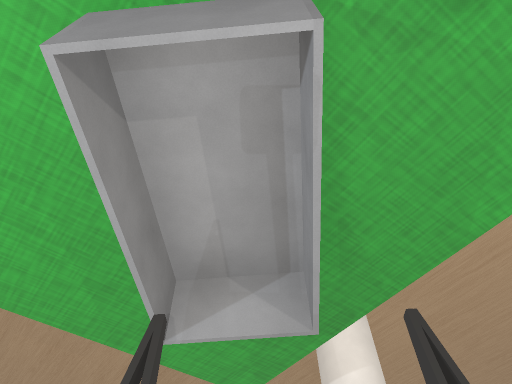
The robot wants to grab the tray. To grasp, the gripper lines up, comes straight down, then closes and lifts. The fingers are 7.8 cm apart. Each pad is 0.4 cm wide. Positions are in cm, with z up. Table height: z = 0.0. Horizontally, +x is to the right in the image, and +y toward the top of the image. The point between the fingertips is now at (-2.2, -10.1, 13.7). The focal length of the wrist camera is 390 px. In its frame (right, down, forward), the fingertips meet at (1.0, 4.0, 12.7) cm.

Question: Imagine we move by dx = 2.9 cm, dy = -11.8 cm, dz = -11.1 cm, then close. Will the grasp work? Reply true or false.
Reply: true
